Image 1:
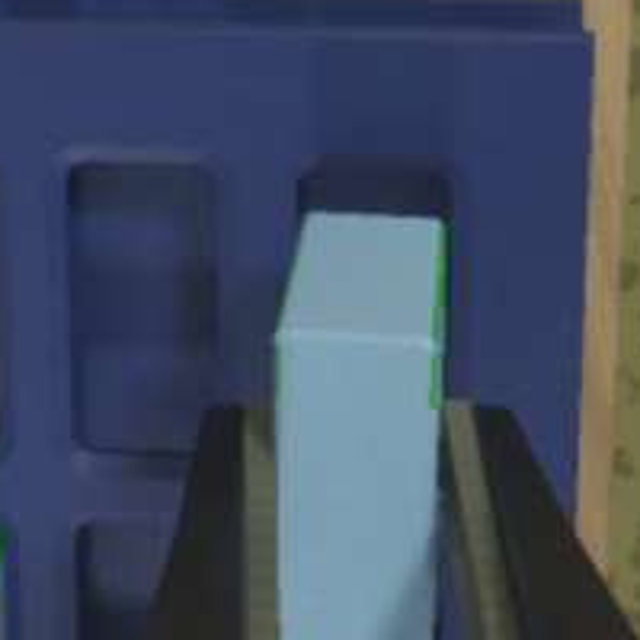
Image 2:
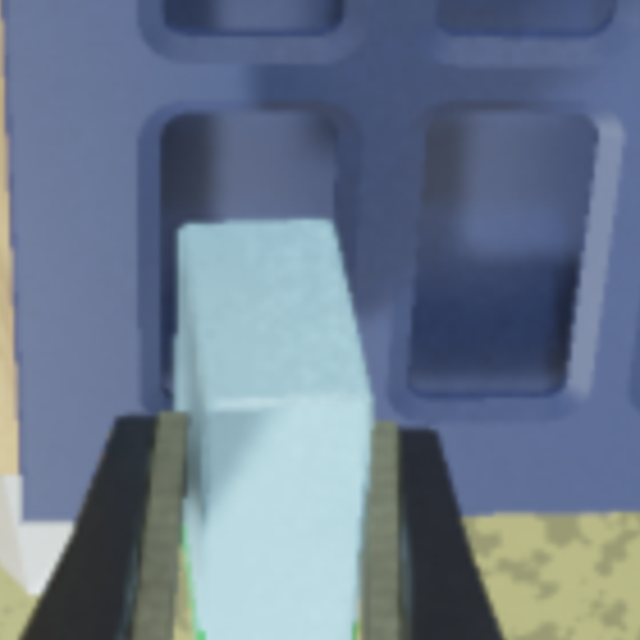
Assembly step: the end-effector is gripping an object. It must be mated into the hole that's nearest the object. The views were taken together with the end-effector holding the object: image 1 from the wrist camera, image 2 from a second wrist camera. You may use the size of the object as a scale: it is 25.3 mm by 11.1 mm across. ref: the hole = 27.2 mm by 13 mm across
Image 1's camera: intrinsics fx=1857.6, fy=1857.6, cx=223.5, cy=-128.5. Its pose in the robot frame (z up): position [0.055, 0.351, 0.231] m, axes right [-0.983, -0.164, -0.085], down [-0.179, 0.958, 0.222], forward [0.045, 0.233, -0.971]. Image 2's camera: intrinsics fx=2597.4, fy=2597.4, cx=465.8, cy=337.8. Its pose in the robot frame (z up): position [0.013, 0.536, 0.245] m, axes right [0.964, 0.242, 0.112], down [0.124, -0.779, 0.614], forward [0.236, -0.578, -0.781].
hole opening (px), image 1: (372, 324)
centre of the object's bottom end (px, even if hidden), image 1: (371, 362)
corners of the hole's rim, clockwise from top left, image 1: (295, 170), (453, 174), (446, 474), (294, 468)
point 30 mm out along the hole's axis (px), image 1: (368, 526)
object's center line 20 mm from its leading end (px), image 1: (353, 501)
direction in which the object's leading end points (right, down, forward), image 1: [0.14, -0.22, 0.96]
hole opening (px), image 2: (247, 271)
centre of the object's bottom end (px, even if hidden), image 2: (252, 359)
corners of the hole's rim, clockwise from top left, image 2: (161, 120), (340, 120), (325, 409), (160, 411)
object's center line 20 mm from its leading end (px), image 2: (282, 542)
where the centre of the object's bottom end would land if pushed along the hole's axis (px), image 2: (246, 284)
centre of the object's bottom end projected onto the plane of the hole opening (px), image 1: (372, 310)

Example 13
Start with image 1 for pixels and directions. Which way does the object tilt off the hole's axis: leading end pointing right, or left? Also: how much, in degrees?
right, 3 degrees

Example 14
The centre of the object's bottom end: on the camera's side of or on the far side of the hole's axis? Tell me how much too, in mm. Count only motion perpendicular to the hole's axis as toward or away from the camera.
camera's side, 1.3 mm

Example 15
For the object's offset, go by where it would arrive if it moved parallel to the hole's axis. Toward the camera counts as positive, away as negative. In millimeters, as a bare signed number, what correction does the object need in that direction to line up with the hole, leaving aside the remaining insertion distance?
-1.3

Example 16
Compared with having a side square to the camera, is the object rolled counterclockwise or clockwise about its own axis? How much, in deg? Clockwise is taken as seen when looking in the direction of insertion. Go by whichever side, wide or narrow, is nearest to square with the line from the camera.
counterclockwise, 6 degrees

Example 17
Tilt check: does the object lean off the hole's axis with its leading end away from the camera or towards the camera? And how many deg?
0 degrees
